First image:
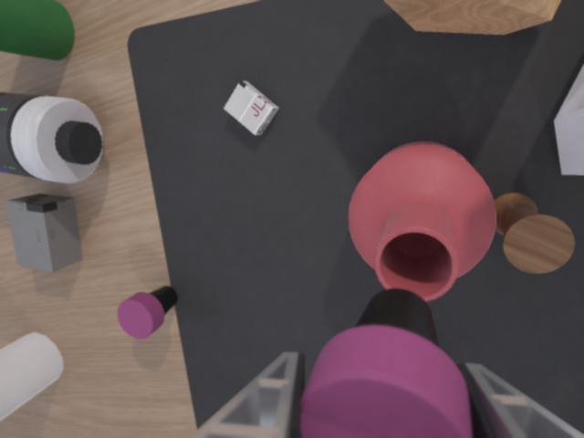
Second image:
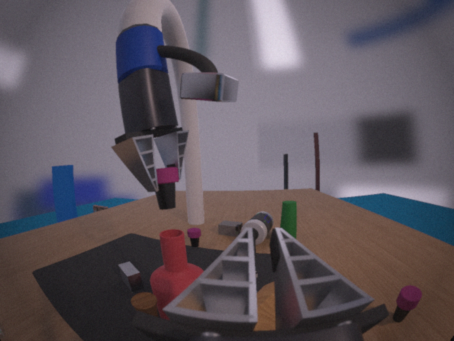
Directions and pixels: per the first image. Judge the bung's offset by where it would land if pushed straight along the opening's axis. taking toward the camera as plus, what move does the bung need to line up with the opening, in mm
+5 mm
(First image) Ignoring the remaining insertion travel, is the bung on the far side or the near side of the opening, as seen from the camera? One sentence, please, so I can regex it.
It is on the far side.
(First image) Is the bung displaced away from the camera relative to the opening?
Yes
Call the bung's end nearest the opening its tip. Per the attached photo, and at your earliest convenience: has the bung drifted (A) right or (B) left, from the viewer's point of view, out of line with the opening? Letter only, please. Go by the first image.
B
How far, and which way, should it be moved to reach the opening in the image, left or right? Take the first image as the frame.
3 mm right
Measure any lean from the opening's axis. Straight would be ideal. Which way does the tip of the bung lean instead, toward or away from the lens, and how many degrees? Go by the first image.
Toward the lens, 6°
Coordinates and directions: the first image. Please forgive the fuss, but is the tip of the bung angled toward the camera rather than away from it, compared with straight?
Yes
